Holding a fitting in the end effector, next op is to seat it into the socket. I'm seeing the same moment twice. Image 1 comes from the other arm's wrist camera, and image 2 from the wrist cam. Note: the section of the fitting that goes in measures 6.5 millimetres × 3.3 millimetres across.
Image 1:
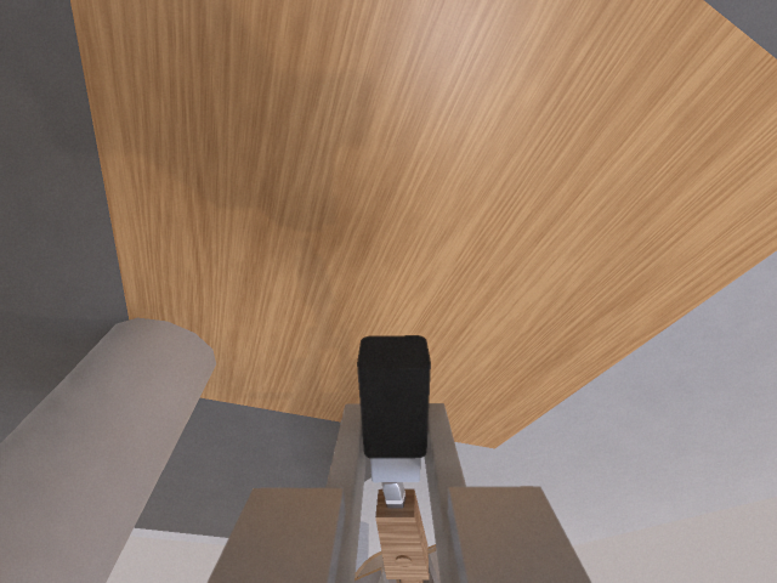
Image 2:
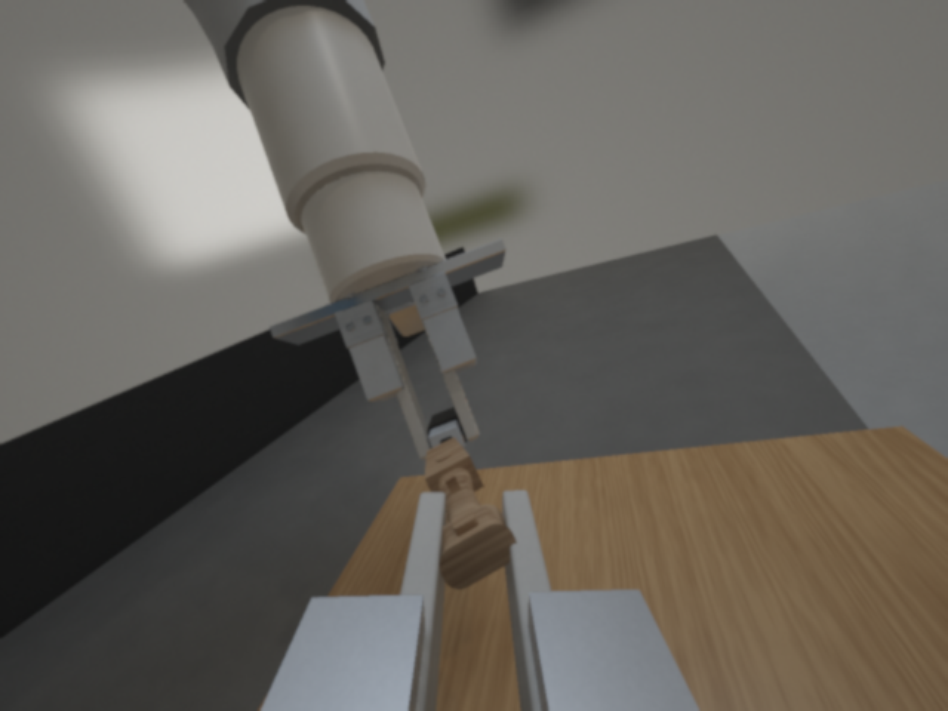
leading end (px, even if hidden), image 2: [443, 447]
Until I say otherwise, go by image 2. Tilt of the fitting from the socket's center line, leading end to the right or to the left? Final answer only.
left
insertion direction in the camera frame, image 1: [-0.02, -0.91, -0.41]
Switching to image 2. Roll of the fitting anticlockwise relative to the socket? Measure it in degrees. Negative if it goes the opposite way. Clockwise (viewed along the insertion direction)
3.9
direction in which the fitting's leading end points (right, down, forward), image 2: [-0.16, 0.01, 0.99]
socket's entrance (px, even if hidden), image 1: [395, 465]
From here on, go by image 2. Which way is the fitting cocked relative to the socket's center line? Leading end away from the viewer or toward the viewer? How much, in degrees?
3.3° away
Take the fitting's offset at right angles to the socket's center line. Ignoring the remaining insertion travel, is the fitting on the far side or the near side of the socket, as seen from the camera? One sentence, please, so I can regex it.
It is on the far side.
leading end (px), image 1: [390, 479]
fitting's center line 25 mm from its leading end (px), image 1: [401, 528]
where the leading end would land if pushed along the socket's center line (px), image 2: [443, 443]
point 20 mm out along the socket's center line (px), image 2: [445, 456]
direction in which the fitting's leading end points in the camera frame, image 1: [-0.14, -0.90, -0.41]
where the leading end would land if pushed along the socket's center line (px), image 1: [390, 466]
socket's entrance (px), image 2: [446, 441]
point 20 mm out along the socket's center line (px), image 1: [396, 508]
